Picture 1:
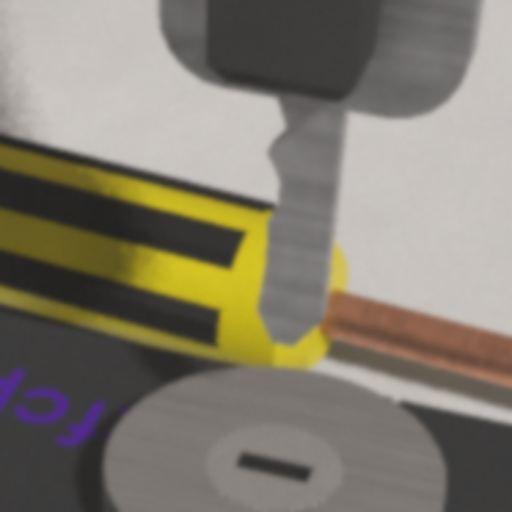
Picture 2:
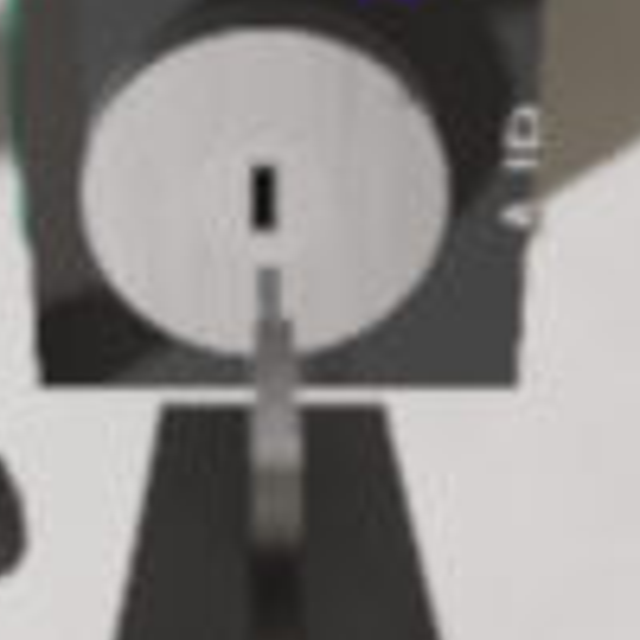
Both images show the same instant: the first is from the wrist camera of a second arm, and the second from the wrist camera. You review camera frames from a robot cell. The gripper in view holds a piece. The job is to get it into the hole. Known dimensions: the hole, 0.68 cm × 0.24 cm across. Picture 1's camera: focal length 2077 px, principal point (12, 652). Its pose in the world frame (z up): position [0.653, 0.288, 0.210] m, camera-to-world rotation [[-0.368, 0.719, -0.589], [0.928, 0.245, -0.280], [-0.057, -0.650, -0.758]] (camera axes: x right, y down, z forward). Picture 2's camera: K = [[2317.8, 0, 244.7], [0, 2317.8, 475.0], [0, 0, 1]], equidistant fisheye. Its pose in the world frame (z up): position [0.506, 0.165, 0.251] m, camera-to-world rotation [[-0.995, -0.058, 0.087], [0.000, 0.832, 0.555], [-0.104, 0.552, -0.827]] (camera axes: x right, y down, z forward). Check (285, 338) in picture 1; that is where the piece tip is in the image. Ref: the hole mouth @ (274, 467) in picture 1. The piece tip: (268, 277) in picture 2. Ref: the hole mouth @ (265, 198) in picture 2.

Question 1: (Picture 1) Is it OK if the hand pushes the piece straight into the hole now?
Yes. It's lined up and straight, so guide it straight in.
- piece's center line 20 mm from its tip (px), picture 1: (305, 128)
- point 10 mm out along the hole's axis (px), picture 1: (282, 376)
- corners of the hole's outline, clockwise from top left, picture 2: (250, 162), (279, 162), (279, 234), (250, 234)
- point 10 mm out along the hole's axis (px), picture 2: (266, 254)
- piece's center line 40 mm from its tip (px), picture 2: (274, 580)
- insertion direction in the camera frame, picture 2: [0.00, -0.56, 0.83]
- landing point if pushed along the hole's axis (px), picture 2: (267, 198)
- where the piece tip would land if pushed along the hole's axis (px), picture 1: (274, 466)
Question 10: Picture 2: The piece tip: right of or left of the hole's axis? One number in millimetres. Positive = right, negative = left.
+0.2
